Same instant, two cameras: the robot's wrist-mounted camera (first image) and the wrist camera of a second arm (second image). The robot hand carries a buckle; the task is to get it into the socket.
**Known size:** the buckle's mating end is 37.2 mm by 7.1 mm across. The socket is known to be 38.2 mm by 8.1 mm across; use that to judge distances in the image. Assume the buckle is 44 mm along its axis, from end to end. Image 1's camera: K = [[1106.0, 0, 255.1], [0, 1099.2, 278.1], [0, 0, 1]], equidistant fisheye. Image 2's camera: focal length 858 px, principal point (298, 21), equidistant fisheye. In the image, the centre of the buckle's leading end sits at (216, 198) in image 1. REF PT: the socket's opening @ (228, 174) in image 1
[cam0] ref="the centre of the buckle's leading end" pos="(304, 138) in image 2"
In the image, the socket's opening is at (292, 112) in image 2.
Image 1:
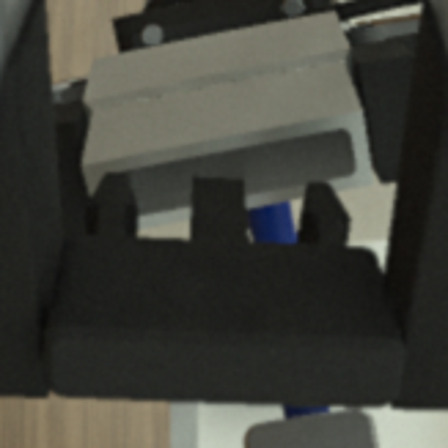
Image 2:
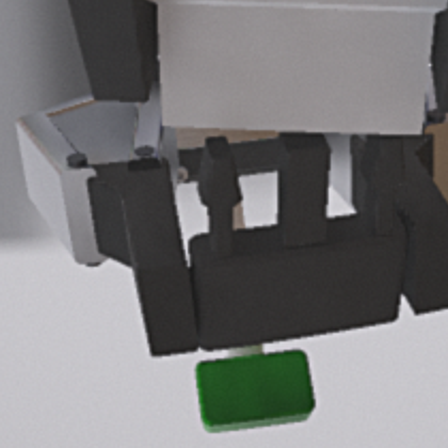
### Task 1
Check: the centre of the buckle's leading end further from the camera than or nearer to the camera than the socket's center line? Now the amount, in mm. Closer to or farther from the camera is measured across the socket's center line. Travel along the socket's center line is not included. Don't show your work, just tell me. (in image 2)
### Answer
nearer, 1.3 mm
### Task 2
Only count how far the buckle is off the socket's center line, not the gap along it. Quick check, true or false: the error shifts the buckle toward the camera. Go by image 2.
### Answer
True
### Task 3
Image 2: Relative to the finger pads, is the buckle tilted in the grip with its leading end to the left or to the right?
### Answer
right
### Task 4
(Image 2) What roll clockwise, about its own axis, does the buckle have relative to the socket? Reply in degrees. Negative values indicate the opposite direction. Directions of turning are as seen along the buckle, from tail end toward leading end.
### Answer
15.2
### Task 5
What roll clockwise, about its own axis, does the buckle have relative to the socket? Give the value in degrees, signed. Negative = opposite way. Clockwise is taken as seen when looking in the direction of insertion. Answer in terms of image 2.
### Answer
15.2
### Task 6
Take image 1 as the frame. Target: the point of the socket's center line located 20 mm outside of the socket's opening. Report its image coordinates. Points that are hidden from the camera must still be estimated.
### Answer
(233, 238)
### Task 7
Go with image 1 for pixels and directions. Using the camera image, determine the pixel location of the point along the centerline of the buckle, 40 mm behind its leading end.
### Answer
(224, 352)
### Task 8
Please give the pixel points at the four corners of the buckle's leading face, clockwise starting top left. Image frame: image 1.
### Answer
(103, 171), (331, 182), (326, 224), (102, 214)
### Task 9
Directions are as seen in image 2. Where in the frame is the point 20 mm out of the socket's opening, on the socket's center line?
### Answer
(289, 206)
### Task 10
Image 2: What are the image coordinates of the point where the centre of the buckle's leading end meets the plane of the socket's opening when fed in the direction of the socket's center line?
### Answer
(305, 116)
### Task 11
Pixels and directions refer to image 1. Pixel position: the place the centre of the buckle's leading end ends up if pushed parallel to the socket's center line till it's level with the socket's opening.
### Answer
(216, 185)
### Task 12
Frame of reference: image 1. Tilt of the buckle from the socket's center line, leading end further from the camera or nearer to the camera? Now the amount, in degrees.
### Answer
0.0 degrees
